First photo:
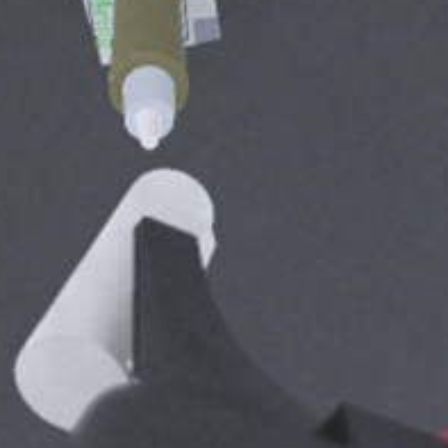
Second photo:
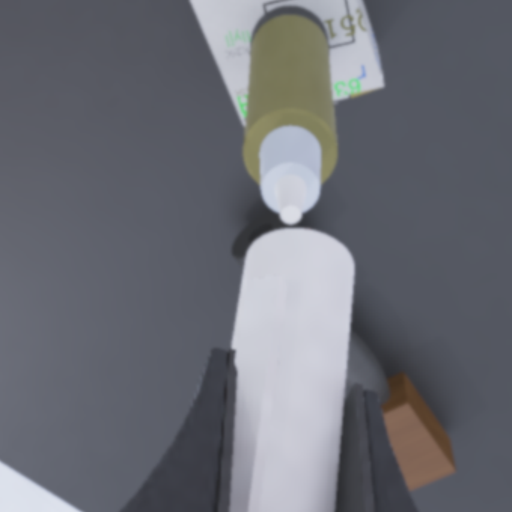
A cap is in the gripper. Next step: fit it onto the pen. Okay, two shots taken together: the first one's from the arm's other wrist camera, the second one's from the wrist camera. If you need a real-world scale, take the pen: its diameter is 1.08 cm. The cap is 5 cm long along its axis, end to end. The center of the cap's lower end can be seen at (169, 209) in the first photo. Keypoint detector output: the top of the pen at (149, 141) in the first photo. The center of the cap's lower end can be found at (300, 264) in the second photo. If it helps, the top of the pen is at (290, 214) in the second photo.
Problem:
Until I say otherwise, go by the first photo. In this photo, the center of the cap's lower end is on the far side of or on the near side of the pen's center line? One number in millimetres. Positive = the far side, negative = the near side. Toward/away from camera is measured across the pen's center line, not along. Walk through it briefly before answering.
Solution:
The first photo: leading end at (169, 209), pen at (149, 141)
The second photo: leading end at (300, 264), pen at (290, 214)
Let g be the gap along the axis, d the offset away from the first photo's camera, and s the offset to the right in the first photo
s ≈ 3.3 mm
In the first photo it looks 11.9 mm out along the axis: 0.51 g + 0.86 d - 0.02 s = 11.9
In the second photo it looks 1.3 mm across the axis (right is positive): 0.99 d - 0.15 s = 1.3
Solving: g = 20.4 mm, d = 1.8 mm
Final answer: 1.8
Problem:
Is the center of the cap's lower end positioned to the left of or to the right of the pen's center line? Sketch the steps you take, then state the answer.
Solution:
Leading end at (169, 209), pen at (149, 141)
Gap along the axis ≈ 20.3 mm
Pushed straight on, it lands at (167, 148)
Its miss has a component of 17.2 px right
Scale that way ≈ 5.21 px/mm
Offset = 17.2 / 5.21 = 3.3 mm
Final answer: right
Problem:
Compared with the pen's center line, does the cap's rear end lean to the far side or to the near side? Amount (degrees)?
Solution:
9° to the near side
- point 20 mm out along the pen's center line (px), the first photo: (150, 200)
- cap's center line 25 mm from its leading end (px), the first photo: (129, 282)
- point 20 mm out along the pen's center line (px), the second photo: (291, 283)
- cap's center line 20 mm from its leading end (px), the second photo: (286, 379)
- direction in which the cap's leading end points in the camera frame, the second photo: [0.10, -0.82, 0.56]
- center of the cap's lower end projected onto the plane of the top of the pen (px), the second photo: (298, 194)
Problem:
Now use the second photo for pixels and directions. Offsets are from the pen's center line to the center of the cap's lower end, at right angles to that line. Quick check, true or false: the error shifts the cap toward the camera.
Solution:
True
